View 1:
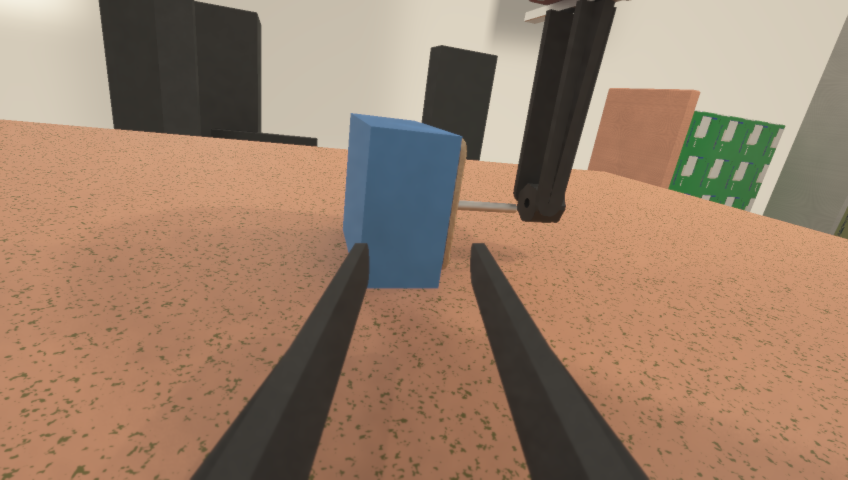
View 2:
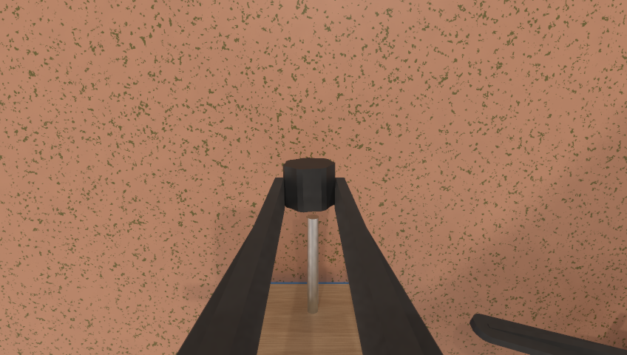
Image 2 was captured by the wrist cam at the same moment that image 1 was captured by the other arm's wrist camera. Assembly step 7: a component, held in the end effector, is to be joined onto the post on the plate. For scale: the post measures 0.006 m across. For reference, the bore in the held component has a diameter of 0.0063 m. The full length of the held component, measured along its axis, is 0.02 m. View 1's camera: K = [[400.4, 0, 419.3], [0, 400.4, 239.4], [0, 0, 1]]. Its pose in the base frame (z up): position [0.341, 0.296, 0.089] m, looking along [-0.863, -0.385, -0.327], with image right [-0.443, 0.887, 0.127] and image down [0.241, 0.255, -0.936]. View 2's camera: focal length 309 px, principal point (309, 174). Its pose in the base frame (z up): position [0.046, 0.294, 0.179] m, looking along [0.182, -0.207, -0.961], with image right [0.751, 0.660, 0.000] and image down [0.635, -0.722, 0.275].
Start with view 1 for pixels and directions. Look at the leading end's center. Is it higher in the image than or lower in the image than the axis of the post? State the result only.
Higher

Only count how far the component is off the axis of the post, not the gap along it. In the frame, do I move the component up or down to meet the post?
down
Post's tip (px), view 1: (514, 208)
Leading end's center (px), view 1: (526, 203)
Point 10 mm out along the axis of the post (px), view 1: (528, 209)
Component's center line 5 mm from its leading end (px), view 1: (533, 203)
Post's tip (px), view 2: (313, 216)
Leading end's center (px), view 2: (309, 203)
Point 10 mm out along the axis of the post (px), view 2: (313, 198)
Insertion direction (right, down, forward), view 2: [0.00, 0.96, 0.28]
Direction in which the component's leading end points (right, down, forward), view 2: [0.02, 0.97, 0.26]
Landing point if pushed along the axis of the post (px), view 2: (309, 219)
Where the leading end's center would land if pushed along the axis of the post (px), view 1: (514, 202)

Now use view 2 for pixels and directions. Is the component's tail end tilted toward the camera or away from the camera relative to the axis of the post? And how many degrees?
1° away
